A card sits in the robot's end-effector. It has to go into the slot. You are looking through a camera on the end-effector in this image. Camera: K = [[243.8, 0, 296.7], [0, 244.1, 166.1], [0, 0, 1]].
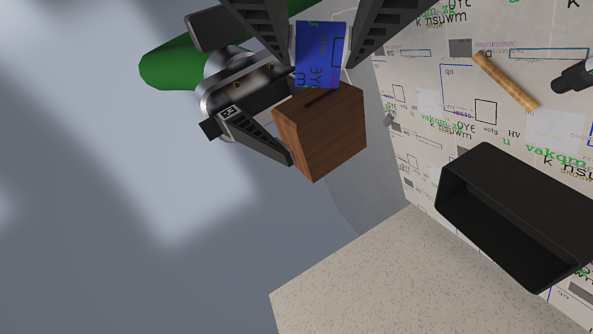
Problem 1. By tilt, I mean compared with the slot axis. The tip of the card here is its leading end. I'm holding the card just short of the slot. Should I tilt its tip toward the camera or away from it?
Away from the camera.
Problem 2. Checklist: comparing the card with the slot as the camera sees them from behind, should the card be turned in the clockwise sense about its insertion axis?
No
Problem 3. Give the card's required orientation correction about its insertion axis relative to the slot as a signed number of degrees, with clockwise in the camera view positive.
-37°
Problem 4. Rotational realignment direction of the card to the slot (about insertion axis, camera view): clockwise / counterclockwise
counterclockwise
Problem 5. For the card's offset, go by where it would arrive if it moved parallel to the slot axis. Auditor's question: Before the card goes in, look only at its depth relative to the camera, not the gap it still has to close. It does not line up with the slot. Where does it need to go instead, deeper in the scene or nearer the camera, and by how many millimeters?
Nearer the camera, 5 mm
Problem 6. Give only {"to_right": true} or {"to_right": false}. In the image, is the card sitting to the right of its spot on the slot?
{"to_right": false}
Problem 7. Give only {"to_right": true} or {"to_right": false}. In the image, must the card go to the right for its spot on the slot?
{"to_right": true}
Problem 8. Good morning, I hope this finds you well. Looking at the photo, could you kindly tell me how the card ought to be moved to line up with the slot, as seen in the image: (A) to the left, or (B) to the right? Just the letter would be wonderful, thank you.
B
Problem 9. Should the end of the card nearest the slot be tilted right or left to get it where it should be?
right
